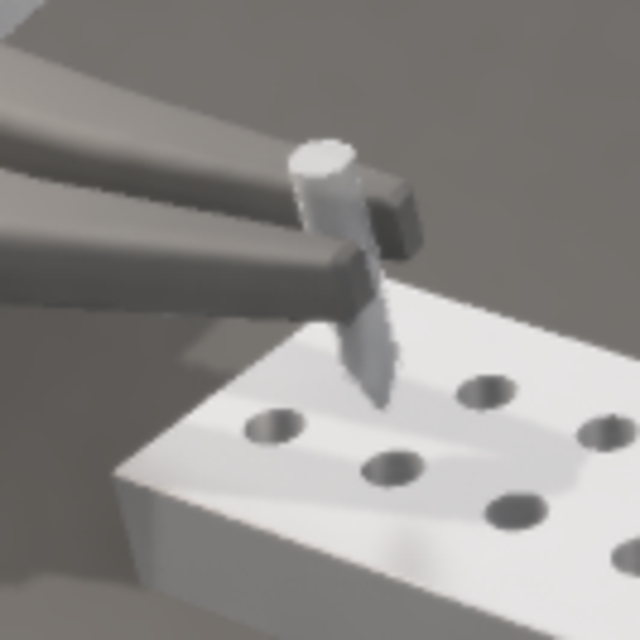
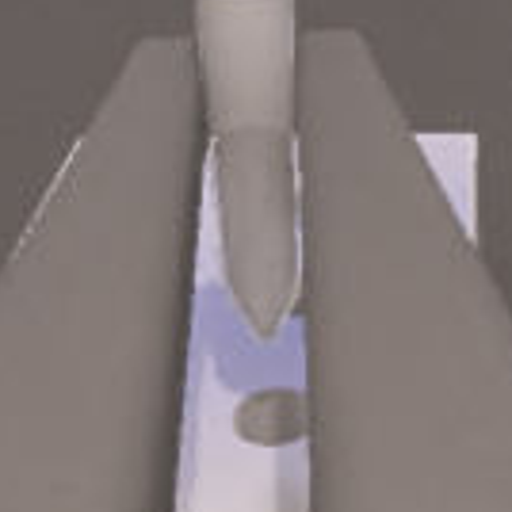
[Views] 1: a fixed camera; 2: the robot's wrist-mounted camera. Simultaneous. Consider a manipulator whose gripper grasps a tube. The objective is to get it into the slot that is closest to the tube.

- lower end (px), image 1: [383, 410]
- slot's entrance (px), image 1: [393, 468]
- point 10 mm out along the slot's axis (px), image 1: [381, 404]
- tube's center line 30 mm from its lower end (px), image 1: [333, 211]
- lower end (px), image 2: [266, 339]
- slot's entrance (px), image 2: [275, 416]
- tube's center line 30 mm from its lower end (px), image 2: [247, 58]
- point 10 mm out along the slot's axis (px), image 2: [265, 333]
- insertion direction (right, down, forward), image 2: [0.09, 0.89, 0.44]
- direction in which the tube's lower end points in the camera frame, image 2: [0.04, 0.89, 0.46]
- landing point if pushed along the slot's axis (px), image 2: [275, 415]
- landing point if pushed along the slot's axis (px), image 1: [394, 468]
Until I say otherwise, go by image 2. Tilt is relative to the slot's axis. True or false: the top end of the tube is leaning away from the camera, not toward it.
False
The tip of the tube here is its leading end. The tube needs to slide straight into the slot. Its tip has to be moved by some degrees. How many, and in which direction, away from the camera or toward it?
1.7 degrees, toward the camera.
